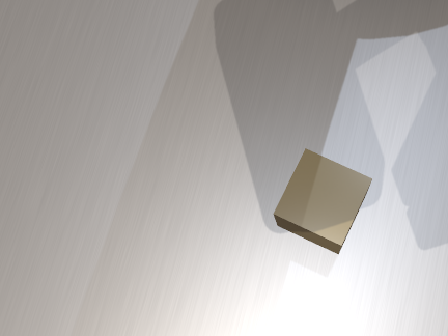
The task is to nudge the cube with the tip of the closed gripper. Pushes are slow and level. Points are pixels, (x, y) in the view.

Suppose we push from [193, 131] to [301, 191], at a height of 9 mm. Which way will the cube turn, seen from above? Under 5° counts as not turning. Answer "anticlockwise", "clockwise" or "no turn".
no turn
